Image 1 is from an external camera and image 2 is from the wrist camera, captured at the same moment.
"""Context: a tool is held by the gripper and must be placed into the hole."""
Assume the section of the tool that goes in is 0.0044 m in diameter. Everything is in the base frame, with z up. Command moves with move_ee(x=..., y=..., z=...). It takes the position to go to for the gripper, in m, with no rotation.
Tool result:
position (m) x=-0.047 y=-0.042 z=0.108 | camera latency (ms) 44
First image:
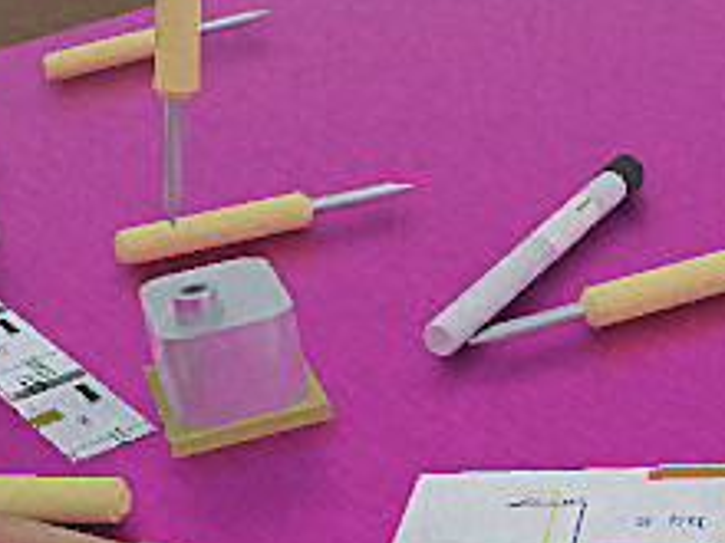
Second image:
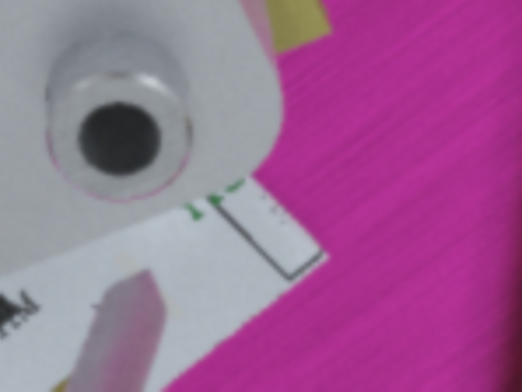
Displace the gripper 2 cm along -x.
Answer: move_ee(x=-0.067, y=-0.042, z=0.108)
